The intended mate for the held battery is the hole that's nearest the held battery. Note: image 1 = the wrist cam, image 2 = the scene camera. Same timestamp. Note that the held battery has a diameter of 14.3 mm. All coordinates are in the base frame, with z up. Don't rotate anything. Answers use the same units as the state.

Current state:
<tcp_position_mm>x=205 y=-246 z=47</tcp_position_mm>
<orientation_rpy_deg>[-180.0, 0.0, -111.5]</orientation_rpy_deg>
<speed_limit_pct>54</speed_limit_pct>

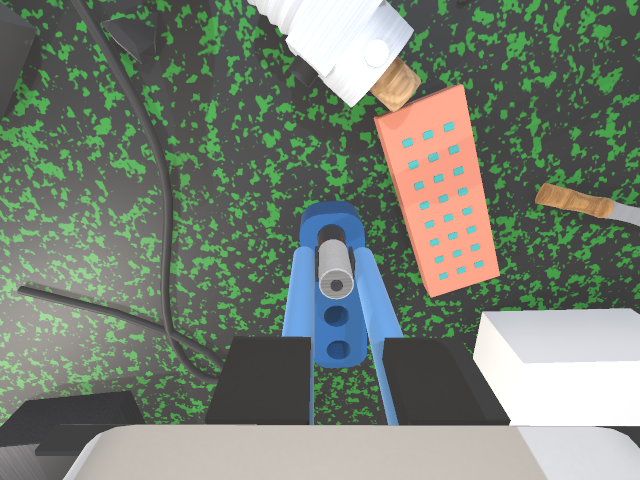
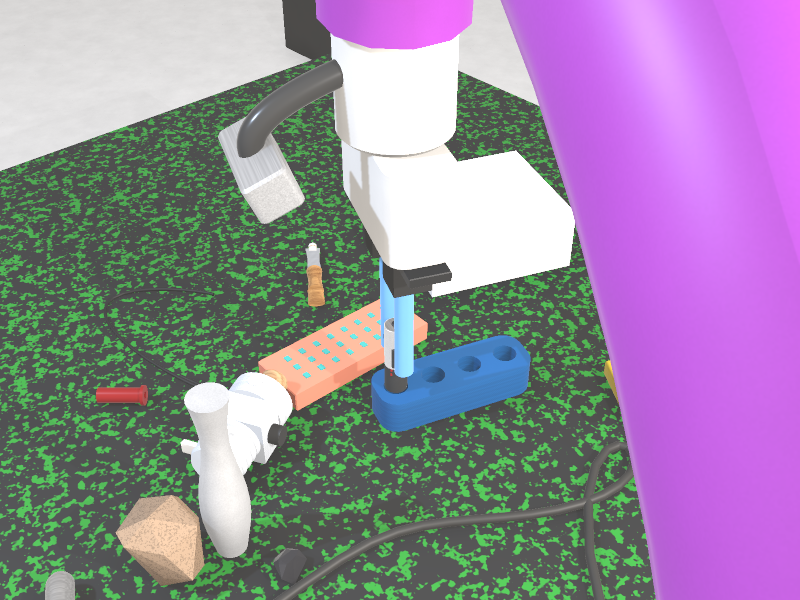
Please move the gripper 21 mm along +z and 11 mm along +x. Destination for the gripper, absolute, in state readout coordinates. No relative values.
x=216 y=-246 z=68
